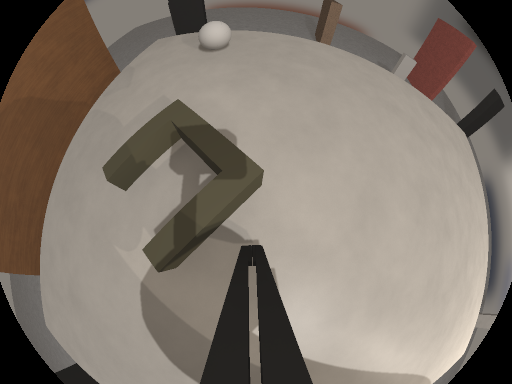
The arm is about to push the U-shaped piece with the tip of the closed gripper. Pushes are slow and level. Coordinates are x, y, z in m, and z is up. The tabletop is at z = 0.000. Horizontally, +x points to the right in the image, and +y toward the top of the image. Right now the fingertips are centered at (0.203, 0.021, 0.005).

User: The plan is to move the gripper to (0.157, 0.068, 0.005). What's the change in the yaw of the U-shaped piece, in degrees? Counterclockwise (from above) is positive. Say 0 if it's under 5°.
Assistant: 0

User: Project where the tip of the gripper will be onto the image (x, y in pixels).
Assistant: (196, 186)

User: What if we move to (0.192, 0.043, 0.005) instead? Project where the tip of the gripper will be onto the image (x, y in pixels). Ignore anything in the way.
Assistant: (237, 217)

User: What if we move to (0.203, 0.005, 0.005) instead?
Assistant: (251, 267)

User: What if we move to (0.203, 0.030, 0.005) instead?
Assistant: (251, 234)

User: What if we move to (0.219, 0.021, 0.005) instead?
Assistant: (273, 247)
